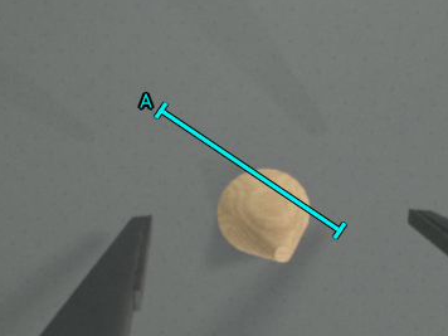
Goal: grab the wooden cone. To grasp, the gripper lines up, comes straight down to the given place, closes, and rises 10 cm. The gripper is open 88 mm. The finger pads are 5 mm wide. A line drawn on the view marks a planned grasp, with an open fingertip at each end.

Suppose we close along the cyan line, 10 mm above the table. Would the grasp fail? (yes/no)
yes
